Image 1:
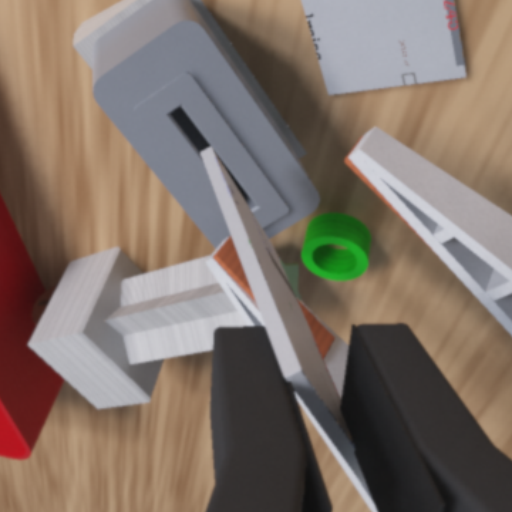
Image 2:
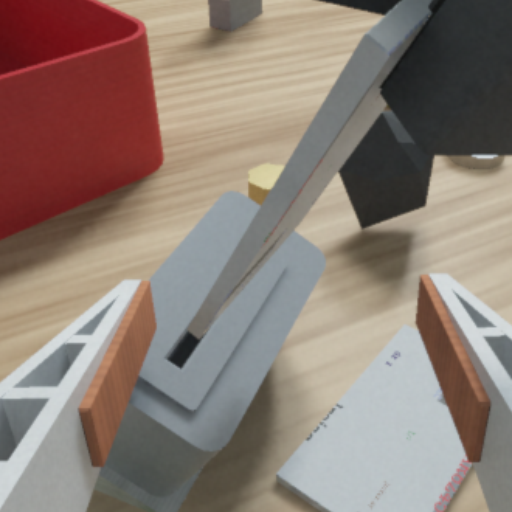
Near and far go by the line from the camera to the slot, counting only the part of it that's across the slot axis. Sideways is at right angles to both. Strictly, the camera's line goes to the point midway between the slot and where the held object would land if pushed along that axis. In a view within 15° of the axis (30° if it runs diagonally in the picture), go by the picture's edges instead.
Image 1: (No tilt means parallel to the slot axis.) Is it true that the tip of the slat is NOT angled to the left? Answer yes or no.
no

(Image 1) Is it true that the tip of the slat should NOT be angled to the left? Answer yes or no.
yes

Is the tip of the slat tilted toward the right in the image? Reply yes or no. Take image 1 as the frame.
no

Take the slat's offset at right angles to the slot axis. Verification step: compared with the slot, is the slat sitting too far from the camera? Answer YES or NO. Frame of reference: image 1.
YES

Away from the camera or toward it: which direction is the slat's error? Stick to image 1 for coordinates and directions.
Away from the camera.

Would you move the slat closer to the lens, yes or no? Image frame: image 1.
Yes

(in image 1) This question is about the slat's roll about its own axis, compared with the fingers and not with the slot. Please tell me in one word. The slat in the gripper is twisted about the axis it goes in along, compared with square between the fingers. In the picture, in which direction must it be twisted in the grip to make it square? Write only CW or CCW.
CW

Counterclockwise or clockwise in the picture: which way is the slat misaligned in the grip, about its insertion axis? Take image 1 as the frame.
counterclockwise

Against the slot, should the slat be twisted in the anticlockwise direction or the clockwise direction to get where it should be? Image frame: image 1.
anticlockwise

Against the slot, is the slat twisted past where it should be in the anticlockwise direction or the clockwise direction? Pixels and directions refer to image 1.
clockwise

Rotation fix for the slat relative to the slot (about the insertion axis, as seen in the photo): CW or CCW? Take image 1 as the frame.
CCW

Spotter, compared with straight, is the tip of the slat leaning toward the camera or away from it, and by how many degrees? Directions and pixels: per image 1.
Toward the camera, 8°

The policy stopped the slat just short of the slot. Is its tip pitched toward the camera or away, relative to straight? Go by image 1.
Its tip is pitched toward the camera.

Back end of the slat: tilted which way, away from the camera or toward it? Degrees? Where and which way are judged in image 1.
Away from the camera, 8°

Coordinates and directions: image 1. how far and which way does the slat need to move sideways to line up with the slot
2.4 mm left

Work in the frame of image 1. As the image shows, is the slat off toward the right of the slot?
Yes
